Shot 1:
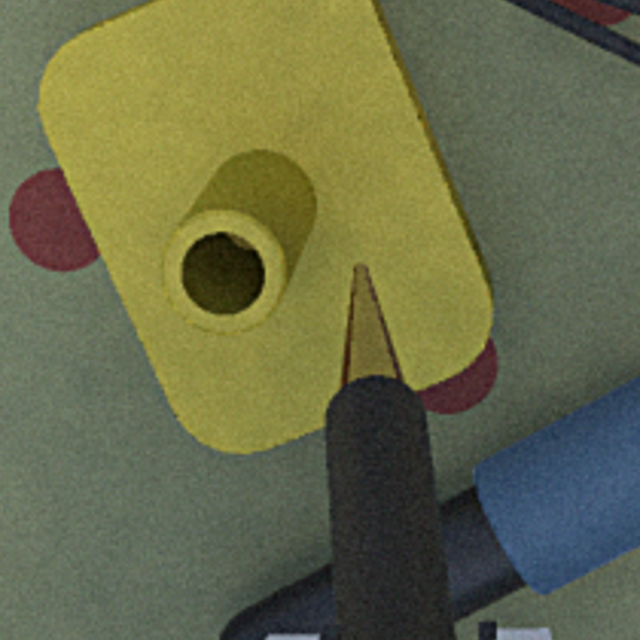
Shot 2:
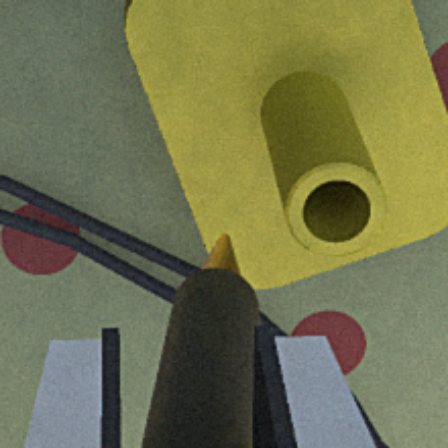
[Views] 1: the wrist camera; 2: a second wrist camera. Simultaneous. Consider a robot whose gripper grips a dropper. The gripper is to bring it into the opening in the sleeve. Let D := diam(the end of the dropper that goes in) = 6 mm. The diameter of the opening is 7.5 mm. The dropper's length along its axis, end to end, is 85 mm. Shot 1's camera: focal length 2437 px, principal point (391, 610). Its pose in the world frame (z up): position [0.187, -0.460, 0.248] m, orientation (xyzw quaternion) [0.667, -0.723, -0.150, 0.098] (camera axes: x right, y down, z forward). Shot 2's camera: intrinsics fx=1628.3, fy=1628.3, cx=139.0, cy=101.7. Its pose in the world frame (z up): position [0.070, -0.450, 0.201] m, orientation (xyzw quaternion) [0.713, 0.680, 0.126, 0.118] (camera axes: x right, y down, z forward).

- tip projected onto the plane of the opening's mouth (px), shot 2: (221, 221)
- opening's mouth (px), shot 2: (336, 211)
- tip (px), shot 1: (361, 269)
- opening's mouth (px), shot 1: (223, 274)
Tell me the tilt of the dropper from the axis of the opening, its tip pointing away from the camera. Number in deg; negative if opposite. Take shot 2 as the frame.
13
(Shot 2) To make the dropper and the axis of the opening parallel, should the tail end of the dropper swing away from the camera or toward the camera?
away
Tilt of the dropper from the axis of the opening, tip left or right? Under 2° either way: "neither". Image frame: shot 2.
right
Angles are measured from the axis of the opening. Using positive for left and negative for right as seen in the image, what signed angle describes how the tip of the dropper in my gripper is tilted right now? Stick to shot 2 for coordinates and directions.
-3°
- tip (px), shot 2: (224, 238)
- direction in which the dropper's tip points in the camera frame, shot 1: [-0.05, -0.53, 0.85]
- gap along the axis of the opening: 4.6 mm
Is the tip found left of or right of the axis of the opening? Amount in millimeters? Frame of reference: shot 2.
left, 12.4 mm
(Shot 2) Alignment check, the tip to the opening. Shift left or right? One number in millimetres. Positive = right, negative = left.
12.4
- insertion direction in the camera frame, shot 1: [0.06, -0.35, 0.94]
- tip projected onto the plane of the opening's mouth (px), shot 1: (364, 257)
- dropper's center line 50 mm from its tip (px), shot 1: (389, 567)
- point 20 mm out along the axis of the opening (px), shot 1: (192, 328)
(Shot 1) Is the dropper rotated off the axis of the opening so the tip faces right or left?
left
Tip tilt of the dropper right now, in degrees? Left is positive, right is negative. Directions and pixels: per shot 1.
+6°
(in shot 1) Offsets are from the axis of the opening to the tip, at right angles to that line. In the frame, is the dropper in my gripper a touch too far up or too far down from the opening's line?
up
